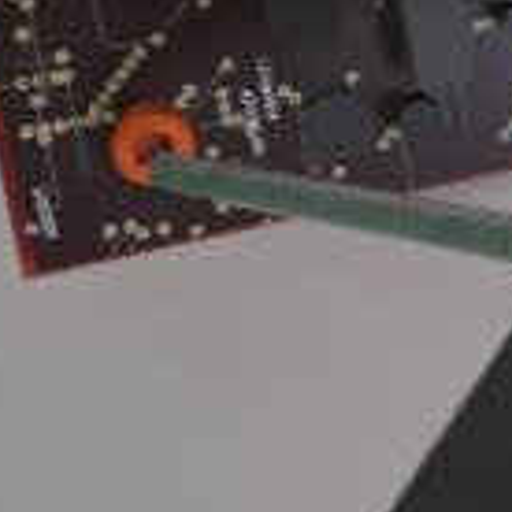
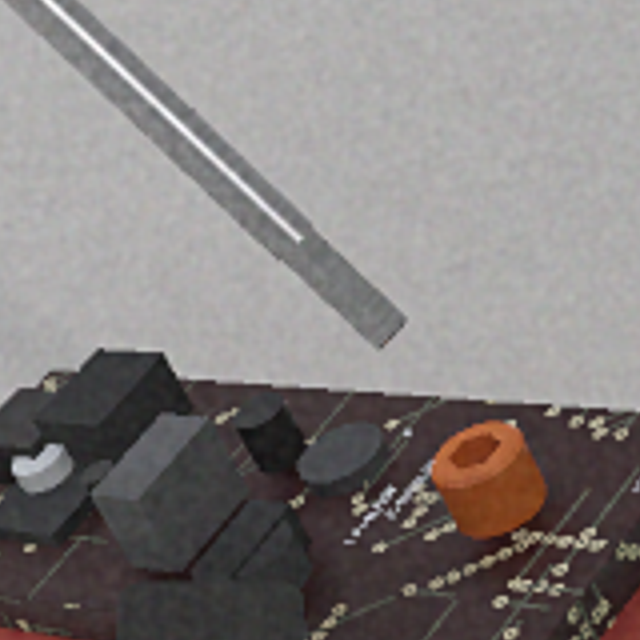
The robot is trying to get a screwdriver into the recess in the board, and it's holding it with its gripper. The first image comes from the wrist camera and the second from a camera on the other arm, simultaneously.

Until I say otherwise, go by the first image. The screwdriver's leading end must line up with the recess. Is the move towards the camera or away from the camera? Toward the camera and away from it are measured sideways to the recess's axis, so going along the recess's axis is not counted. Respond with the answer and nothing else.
away

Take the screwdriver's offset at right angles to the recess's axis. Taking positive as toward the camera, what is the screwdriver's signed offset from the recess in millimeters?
+1.4 mm

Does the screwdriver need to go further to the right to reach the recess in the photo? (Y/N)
N

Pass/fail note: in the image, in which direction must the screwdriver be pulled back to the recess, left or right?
Left

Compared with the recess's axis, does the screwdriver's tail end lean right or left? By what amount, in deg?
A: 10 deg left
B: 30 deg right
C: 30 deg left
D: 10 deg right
B

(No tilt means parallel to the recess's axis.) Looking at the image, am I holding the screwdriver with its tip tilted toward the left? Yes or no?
Yes

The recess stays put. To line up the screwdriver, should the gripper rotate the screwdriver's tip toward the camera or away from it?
Rotate the tip 7° toward the camera.

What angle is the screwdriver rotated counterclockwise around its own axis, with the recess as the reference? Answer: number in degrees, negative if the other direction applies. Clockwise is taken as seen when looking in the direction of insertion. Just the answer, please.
-5

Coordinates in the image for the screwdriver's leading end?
(163, 170)

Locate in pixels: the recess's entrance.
(153, 150)

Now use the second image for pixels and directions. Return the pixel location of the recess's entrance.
(474, 451)

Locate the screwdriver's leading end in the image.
(393, 335)

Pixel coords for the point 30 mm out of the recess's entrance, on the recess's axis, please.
(316, 130)

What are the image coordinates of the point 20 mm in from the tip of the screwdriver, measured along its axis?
(197, 149)

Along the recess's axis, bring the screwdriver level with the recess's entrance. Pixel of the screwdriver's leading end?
(455, 460)

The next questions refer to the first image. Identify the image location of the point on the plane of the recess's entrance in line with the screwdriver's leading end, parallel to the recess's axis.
(162, 136)

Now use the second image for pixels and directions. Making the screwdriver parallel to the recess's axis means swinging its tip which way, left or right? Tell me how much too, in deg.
20 deg left
